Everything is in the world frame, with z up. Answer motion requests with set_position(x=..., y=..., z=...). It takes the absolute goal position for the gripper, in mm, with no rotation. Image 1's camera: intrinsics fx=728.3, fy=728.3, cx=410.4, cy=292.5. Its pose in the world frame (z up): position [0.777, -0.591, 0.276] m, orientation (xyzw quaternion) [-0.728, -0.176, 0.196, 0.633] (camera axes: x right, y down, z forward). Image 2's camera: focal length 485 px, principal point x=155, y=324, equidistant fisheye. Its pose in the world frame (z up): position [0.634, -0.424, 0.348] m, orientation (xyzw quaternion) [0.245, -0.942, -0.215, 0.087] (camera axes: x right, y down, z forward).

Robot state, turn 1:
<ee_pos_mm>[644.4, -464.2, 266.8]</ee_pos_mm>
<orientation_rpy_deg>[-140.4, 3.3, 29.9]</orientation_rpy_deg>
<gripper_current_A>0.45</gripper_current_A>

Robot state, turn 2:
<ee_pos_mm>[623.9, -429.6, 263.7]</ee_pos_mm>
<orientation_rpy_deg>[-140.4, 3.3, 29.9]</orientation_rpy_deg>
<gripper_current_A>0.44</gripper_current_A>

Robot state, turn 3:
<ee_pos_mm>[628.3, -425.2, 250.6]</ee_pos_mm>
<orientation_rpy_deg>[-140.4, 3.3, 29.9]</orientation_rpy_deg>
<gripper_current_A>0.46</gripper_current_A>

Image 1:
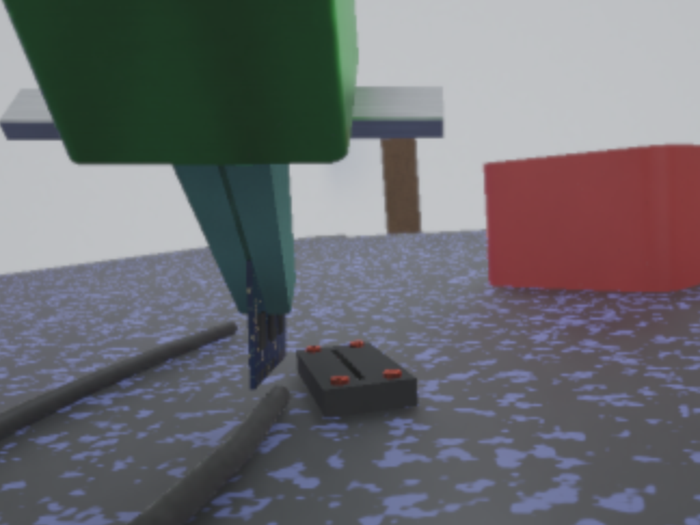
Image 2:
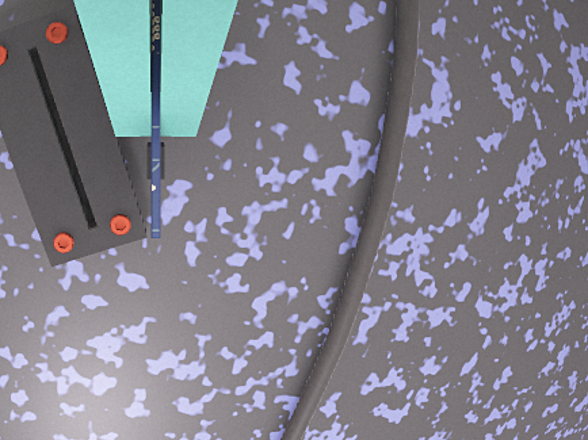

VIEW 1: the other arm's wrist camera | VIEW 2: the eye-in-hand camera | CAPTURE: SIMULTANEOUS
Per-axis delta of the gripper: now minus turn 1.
[-16.1, 39.0, -16.2]
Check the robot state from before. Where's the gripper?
[628.3, -425.2, 250.6]
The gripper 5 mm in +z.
set_position(x=628.3, y=-425.2, z=255.6)
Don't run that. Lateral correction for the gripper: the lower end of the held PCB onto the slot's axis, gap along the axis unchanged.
set_position(x=643.7, y=-406.7, z=250.6)
